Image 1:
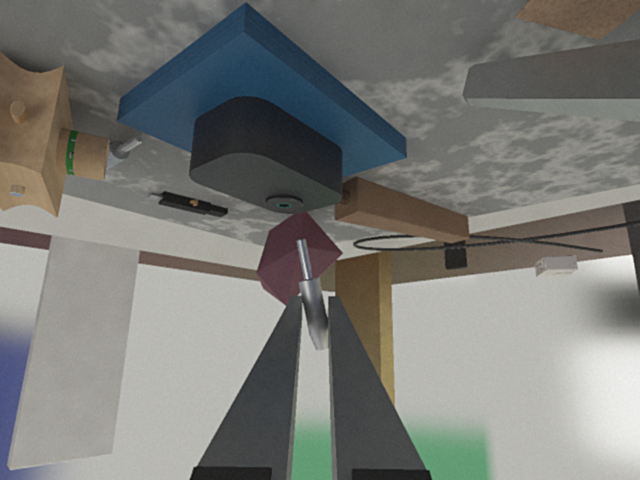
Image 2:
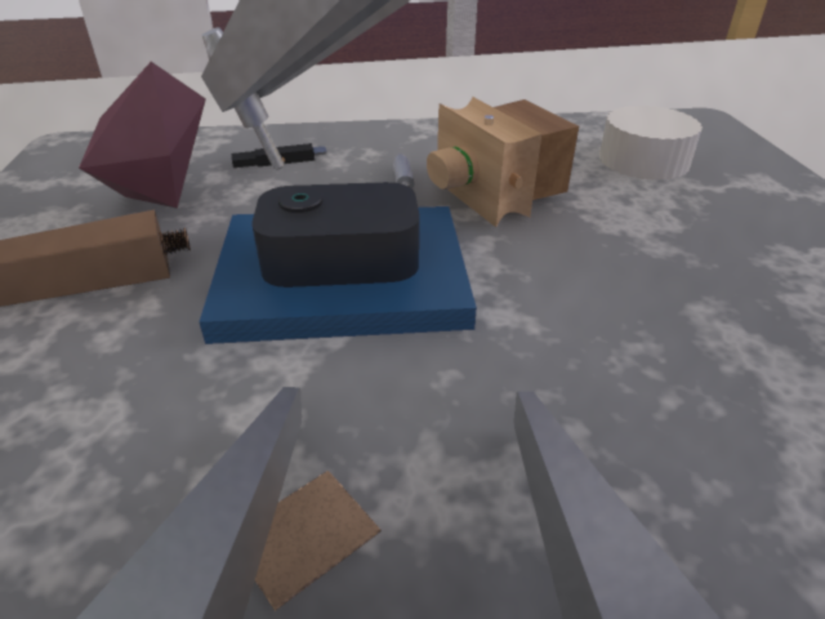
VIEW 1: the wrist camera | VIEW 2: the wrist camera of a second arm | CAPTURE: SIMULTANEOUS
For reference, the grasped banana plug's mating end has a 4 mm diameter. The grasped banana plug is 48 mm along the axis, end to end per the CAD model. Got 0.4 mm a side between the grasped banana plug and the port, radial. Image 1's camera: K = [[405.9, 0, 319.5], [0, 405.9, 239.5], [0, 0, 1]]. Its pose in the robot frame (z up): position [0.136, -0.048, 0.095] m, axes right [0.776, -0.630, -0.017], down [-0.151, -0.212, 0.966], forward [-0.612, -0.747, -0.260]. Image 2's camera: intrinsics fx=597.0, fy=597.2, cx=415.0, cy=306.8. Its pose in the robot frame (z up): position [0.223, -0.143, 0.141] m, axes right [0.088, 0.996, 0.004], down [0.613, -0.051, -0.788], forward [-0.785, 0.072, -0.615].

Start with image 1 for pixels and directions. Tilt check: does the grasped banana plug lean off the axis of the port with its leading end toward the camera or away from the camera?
toward
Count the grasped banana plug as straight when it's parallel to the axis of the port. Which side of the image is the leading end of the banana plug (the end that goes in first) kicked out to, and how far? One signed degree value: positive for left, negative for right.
13.3°
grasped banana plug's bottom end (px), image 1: x=300, y=238
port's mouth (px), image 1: x=284, y=205
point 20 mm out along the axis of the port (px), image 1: x=282, y=249
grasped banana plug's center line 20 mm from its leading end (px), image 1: x=309, y=284
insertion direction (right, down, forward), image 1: [0.02, -0.97, 0.26]
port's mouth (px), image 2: x=300, y=197
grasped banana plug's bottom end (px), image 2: x=279, y=167
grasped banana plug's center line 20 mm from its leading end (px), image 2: x=253, y=115
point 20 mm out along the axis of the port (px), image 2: x=293, y=147
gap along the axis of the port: 15.1 mm
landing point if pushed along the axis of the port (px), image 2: x=285, y=205
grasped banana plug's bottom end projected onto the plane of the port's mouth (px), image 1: x=301, y=206
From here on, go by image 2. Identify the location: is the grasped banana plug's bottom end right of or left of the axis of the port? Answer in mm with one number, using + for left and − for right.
5.9
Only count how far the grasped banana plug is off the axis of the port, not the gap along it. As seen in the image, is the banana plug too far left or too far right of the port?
Too far left
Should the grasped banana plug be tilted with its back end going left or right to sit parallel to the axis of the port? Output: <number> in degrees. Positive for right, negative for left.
17.7
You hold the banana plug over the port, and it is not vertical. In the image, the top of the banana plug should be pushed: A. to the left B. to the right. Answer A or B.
B
